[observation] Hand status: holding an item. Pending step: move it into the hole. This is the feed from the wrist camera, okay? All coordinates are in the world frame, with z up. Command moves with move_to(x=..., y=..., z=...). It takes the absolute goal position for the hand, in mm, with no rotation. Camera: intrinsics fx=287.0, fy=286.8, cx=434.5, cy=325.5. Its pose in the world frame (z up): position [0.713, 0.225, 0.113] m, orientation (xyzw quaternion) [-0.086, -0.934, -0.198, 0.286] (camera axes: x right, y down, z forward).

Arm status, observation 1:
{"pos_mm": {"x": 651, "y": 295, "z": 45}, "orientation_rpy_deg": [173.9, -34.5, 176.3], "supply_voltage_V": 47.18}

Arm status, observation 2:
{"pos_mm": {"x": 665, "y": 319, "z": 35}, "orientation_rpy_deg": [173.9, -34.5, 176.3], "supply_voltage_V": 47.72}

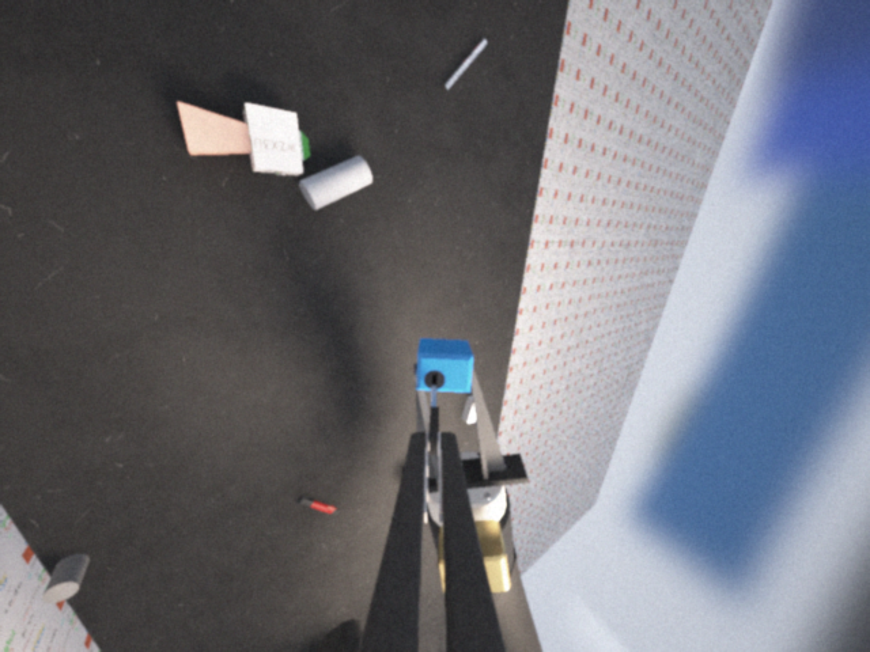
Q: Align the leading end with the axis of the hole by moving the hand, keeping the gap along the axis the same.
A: move_to(x=664, y=316, z=35)

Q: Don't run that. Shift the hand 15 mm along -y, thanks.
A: move_to(x=665, y=304, z=35)

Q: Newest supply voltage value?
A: 47.72 V

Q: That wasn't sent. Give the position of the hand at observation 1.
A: {"x": 651, "y": 295, "z": 45}
